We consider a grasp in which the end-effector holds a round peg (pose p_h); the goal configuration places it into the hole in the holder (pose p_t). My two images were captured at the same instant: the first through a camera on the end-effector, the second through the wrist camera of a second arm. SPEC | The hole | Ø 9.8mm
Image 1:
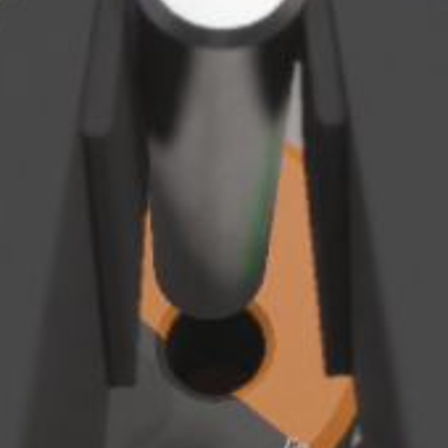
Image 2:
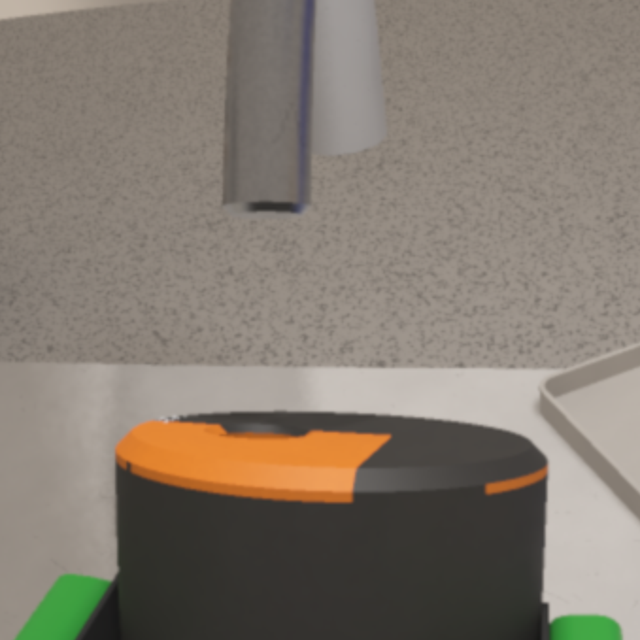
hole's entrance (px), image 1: [215, 343]
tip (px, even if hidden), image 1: [209, 267]
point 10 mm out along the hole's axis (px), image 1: [213, 312]
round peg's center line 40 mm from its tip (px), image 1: [216, 82]
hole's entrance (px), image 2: [258, 431]
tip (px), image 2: [266, 215]
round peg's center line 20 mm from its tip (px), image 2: [271, 30]
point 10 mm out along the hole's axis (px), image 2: [260, 335]
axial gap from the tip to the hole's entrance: 22 mm
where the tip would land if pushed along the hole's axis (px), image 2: [258, 431]
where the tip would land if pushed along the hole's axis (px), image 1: [214, 343]
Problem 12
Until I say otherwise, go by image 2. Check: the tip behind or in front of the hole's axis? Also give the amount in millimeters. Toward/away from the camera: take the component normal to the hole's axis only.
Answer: 0 mm
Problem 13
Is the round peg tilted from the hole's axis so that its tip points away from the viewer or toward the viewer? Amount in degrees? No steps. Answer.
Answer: toward, 1.4°
